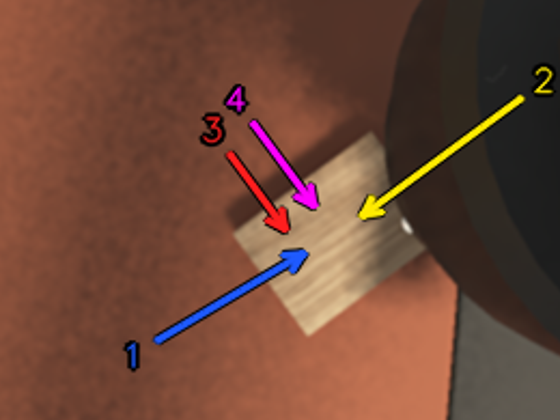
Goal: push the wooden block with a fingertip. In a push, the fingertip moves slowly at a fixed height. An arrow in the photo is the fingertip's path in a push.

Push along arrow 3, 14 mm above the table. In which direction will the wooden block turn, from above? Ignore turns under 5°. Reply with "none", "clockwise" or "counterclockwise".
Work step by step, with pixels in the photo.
The push goes from [230, 154] to [285, 229].
In the photo, it goes mostly down.
The center of mass is at [337, 232].
The push's line passes left of the center of mass.
Pushing down, left of the center of mass, turns it counterclockwise.
Answer: counterclockwise
